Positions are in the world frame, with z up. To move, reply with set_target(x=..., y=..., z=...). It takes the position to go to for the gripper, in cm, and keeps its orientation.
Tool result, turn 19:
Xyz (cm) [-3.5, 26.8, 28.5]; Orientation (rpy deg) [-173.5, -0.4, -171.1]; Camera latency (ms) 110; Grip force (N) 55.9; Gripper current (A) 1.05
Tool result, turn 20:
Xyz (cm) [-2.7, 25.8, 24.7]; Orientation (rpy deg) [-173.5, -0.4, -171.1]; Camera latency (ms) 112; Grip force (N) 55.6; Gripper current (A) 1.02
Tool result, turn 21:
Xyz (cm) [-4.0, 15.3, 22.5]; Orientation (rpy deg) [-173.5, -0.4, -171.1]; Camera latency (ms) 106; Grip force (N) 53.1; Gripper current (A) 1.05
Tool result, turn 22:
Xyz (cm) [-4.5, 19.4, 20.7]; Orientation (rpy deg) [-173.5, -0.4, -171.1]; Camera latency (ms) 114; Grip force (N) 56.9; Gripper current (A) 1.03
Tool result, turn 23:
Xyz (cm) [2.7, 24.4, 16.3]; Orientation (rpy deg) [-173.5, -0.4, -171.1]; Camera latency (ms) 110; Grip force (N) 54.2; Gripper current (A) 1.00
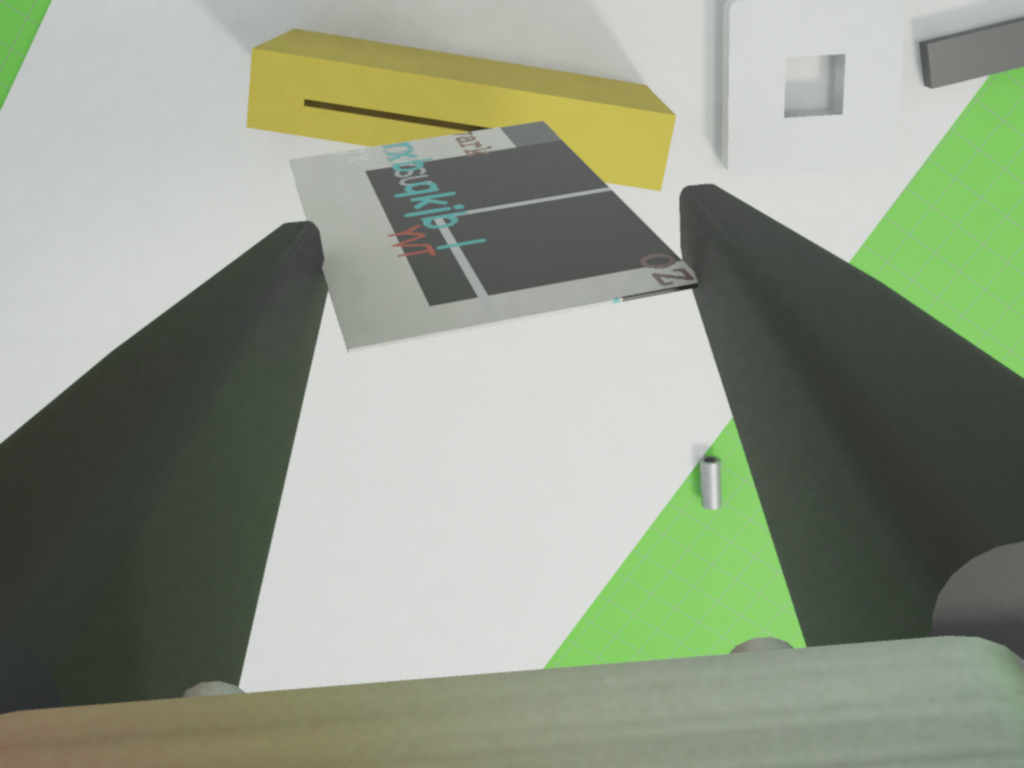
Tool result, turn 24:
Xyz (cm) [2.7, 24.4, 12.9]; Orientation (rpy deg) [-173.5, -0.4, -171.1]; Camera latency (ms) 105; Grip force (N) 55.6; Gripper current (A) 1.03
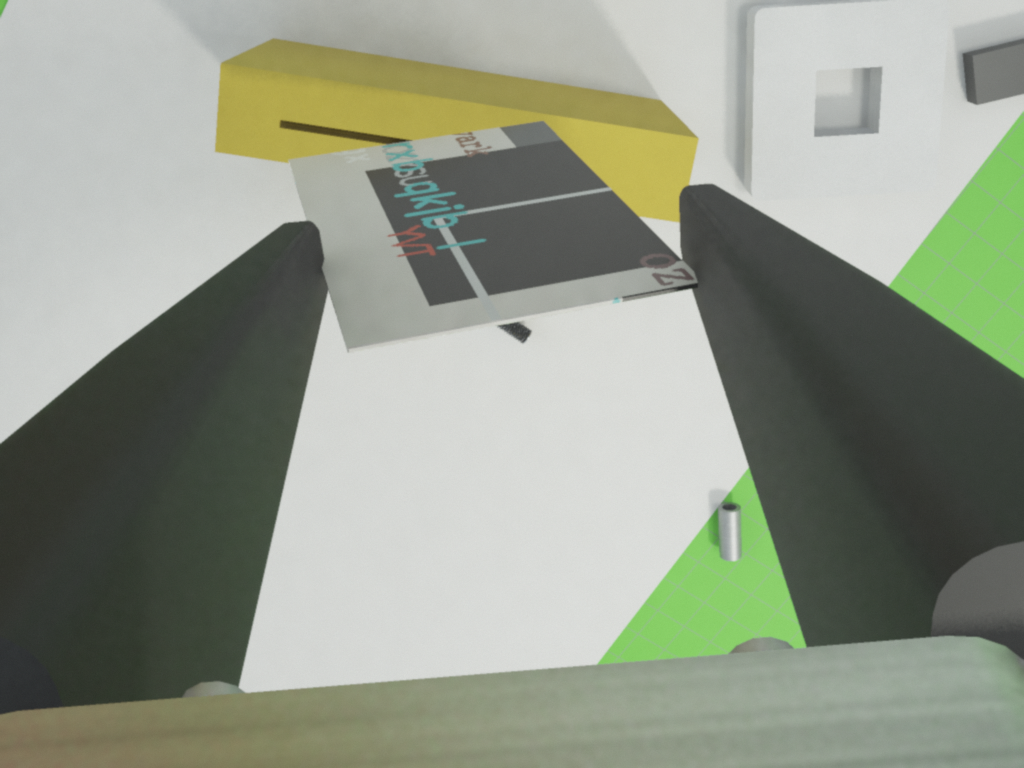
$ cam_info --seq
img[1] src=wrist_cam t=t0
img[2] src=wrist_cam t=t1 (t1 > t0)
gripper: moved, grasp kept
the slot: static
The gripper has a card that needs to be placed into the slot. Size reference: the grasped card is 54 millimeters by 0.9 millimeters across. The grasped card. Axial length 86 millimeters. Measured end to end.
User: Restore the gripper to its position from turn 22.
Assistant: set_target(x=-4.5, y=19.4, z=20.7)
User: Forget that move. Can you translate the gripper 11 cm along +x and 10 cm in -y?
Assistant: set_target(x=13.7, y=14.4, z=12.9)
